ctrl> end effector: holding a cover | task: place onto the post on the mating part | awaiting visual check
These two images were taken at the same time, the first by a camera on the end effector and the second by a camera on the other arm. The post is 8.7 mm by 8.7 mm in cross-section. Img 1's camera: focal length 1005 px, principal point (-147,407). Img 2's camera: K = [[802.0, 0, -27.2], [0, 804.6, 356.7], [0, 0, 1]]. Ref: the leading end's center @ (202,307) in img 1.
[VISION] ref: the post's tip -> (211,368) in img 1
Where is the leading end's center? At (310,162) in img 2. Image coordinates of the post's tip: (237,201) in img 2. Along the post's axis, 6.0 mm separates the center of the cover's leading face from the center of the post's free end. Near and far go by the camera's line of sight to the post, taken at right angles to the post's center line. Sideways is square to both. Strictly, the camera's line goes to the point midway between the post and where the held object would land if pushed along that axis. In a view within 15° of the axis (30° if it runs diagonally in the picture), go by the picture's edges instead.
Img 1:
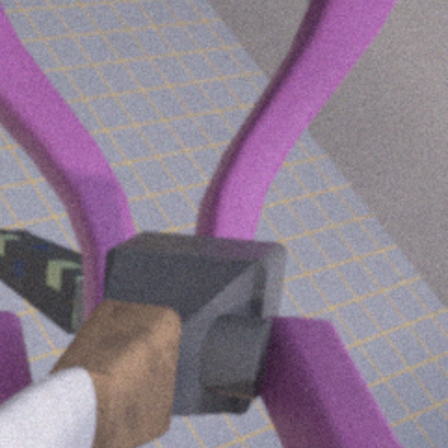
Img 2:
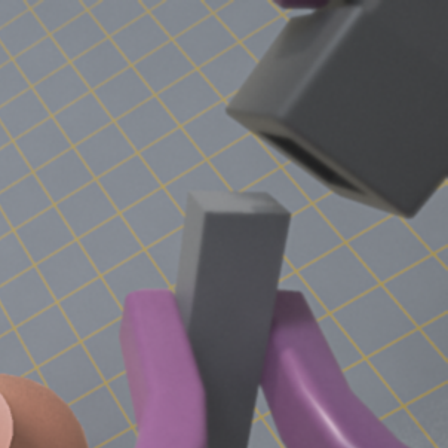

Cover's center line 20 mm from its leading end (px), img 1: (148,354)
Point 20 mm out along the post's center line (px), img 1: (282,408)
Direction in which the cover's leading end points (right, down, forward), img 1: [0.53, -0.30, 0.79]
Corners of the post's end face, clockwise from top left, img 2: (188,190), (267,192), (291,213), (205,211)
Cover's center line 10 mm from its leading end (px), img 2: (383,67)
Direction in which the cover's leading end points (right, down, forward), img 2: [-0.55, 0.79, 0.28]
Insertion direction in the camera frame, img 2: [-0.01, 0.90, 0.43]
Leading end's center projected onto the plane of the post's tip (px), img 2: (298,223)
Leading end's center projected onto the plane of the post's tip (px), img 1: (184,300)
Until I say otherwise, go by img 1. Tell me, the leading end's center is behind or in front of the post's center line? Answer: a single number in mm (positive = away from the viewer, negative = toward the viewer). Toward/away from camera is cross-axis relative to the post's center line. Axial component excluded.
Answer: -7
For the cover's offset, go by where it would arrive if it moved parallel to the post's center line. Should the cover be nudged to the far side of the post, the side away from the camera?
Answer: Yes
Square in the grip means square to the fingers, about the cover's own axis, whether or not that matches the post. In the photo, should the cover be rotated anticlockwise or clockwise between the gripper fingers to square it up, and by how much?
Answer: It should be rotated 2° clockwise between the fingers.
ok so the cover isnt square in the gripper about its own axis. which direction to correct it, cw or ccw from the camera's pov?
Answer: cw
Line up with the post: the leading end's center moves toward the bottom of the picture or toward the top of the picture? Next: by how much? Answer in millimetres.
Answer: 6 mm down
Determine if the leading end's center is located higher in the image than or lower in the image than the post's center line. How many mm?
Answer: 6 mm higher
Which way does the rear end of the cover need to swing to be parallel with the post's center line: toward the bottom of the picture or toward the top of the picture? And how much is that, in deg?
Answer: 19° up
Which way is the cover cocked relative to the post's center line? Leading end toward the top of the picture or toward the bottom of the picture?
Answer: Up
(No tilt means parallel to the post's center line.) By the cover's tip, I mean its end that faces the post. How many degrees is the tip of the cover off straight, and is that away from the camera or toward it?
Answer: 27°, away from the camera
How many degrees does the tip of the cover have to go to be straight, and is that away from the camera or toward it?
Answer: 27°, toward the camera
